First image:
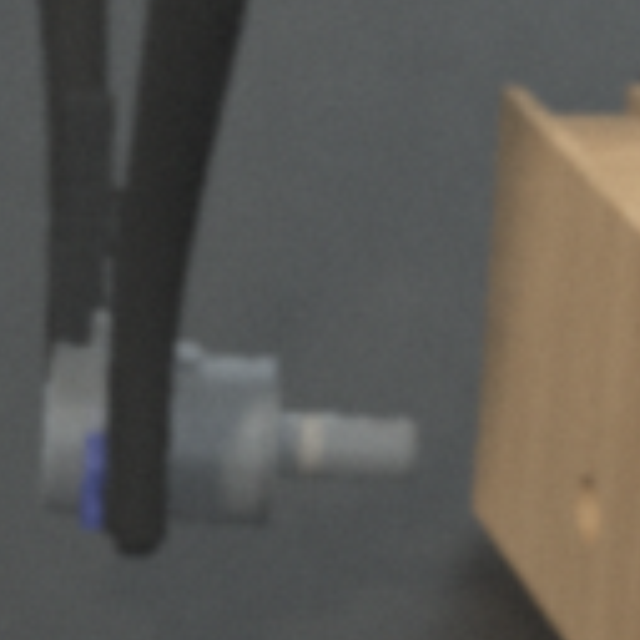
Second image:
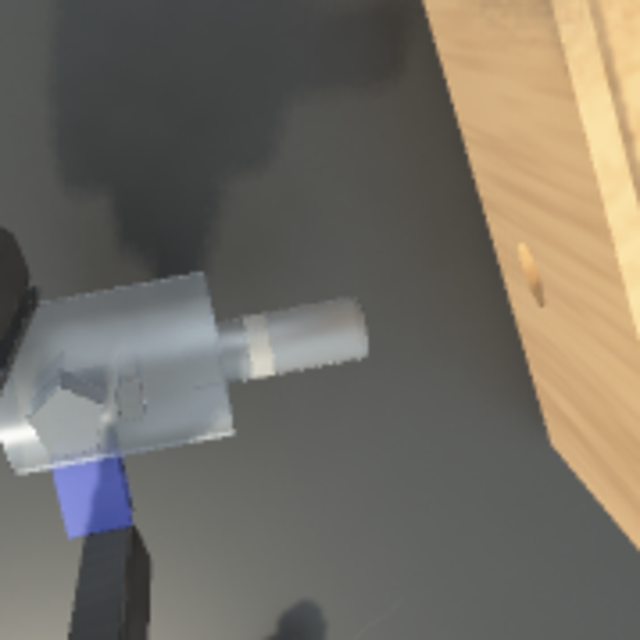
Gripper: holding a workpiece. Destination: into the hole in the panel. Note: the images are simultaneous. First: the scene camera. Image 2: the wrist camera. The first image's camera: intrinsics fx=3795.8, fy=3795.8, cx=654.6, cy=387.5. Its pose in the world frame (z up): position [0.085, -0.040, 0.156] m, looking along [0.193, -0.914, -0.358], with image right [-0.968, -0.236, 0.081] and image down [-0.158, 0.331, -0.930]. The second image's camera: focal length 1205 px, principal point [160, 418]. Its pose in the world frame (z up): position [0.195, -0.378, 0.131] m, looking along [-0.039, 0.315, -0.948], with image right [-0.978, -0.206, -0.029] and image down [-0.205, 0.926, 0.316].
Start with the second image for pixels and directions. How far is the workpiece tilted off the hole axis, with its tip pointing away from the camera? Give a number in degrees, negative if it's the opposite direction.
5.8
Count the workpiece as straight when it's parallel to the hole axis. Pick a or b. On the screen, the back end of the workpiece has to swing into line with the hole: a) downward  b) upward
a
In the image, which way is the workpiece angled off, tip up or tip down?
Tip down
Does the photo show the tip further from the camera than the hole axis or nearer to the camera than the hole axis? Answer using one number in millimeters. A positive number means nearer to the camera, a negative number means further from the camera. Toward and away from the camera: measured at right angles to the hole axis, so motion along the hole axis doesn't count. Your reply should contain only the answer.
6.1
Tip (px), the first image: [412, 453]
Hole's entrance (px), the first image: [588, 509]
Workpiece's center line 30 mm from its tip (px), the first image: [86, 431]
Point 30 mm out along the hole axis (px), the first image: [277, 527]
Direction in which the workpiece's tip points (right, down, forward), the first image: [0.98, 0.07, 0.19]
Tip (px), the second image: [361, 326]
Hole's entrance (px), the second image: [531, 274]
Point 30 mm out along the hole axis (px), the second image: [233, 378]
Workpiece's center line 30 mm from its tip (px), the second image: [41, 386]
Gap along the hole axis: 16.9 mm
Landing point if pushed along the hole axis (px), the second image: [541, 263]
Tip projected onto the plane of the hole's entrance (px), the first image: [585, 444]
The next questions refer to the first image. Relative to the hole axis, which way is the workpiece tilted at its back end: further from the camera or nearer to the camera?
Further
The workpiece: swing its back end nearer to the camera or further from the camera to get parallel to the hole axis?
Nearer
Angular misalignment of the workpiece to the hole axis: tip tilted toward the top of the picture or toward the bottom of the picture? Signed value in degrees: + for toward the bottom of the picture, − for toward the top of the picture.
6.8
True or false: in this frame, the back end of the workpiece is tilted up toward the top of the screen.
True
